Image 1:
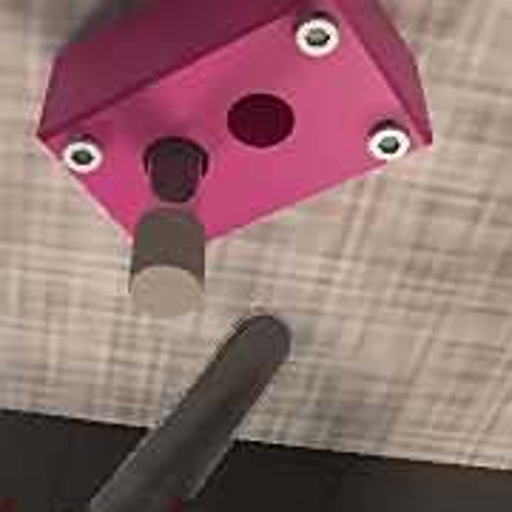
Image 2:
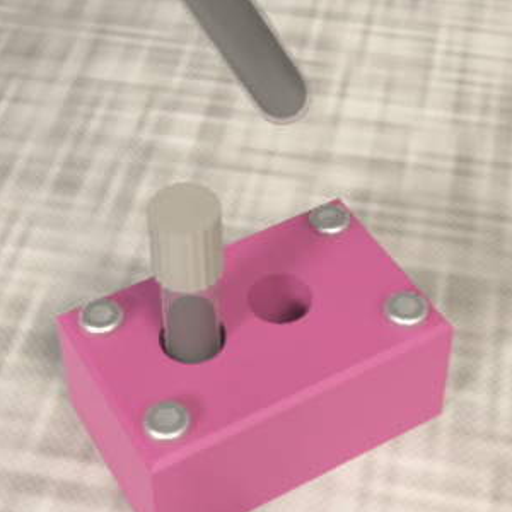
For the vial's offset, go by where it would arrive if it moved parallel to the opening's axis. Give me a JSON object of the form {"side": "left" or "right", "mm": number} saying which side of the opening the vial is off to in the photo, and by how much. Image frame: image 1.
{"side": "right", "mm": 2.1}
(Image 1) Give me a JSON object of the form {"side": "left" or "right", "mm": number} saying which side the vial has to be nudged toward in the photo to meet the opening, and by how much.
{"side": "left", "mm": 2.1}
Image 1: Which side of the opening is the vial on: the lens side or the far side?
the far side
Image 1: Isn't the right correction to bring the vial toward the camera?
Yes
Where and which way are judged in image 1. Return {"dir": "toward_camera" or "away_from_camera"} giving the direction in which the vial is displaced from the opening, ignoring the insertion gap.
{"dir": "away_from_camera"}
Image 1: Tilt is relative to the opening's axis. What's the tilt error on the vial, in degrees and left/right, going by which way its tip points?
28.7° right
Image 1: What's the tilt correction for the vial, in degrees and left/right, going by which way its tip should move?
28.7° left
